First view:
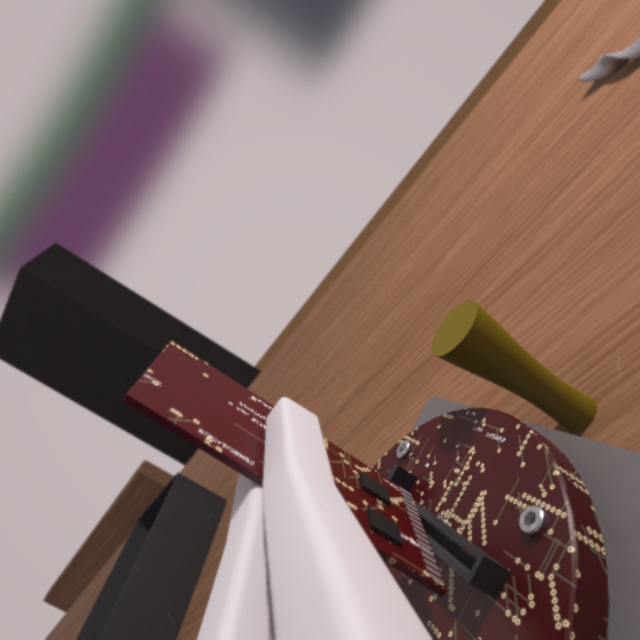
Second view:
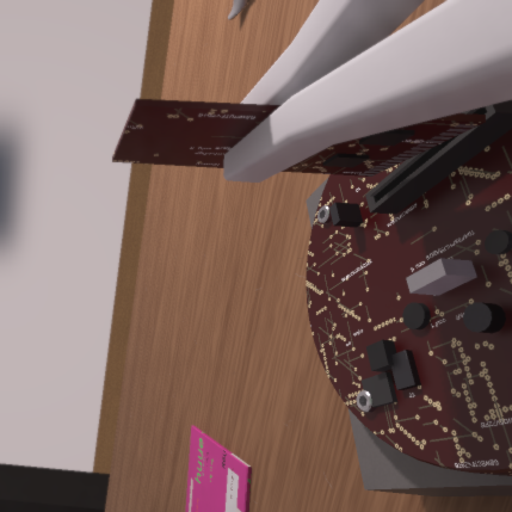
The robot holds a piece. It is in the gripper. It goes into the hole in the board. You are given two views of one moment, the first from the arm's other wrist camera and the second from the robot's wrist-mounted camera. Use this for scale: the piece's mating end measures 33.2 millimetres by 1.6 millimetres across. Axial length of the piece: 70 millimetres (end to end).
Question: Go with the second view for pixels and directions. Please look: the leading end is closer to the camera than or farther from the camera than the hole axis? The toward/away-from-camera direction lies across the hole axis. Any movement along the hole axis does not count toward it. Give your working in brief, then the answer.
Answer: The second view: leading end at (421, 150), hole at (420, 160)
The first view: leading end at (425, 538), hole at (432, 533)
Let g be the gap along the axis, d the offset away from the second view's camera, and s the offset downward in the second view
s ≈ -2.2 mm
In the second view it looks 0.4 mm out along the axis: 0.8 g + 0.59 d + 0.01 s = 0.4
In the first view it looks 1.8 mm across the axis (down is positive): -0.74 d + 0.67 s = 1.8
Solving: g = 3.8 mm, d = -4.4 mm
Final answer: Closer

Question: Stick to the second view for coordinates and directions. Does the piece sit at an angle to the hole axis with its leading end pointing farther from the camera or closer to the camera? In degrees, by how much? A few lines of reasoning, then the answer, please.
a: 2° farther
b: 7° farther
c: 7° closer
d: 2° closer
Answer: If it were straight, the piece would be seen about 54° from end-on
It's seen about 56° from end-on
Its back end leans 56 - 54 = 2° farther from the camera, so its leading end points closer to the camera
Final answer: d

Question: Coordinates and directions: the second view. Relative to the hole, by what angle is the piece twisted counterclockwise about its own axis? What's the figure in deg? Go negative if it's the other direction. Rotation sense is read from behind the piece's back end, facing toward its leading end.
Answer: -19

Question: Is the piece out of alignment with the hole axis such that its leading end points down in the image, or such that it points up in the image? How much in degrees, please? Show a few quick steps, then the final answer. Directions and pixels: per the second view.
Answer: Leading end at (421, 150)
50 mm back along its center line: (203, 138)
If it were straight, that would be at (206, 136)
The difference has a component of 2.9 px down in the image
At about 4.38 px/mm, that's 2.9 / 4.38 = 0.7 mm
Its back end leans asin(0.7 / 50) = 1° that way, so its leading end points up in the image
Final answer: 1° up
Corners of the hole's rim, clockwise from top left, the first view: (404, 504), (474, 560), (468, 570), (400, 512)
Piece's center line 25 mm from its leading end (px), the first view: (331, 479)
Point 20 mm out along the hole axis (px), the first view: (361, 490)
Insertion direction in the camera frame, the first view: [0.83, 0.54, 0.16]
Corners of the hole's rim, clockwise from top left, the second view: (371, 196), (481, 104), (484, 112), (373, 203)
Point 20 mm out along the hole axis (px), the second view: (337, 154)
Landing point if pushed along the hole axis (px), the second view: (438, 151)
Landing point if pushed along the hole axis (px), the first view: (439, 547)
